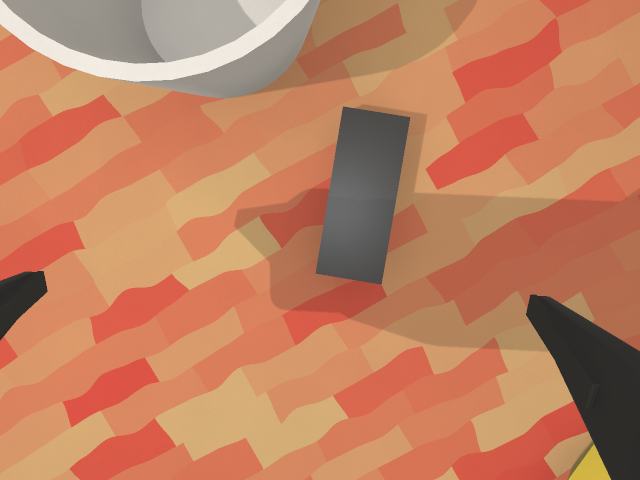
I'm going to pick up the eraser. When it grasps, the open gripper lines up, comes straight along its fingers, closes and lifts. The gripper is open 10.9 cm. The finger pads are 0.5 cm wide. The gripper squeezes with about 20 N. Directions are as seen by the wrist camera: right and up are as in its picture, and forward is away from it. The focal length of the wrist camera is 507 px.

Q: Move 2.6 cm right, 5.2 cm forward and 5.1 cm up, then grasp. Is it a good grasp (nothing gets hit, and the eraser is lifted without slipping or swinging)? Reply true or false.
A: true

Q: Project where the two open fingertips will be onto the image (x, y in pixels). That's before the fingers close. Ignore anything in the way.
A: (209, 112) and (541, 126)

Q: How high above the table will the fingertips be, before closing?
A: 0.7 cm

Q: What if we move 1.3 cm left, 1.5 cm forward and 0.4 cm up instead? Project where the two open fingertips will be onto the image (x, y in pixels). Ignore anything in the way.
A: (27, 260) and (453, 280)

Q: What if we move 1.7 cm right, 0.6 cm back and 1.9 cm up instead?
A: (109, 193) and (617, 216)

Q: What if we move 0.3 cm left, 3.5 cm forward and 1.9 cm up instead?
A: (97, 208) and (467, 224)
